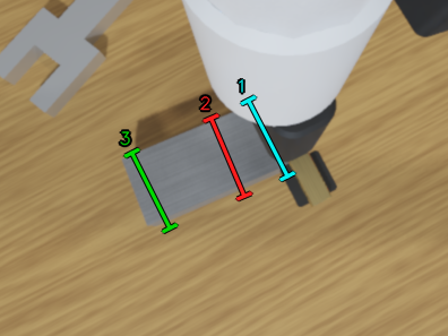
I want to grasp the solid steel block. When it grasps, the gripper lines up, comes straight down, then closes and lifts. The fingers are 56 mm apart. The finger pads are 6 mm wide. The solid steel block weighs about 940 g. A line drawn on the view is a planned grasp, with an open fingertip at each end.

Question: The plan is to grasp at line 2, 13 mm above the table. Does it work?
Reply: Yes
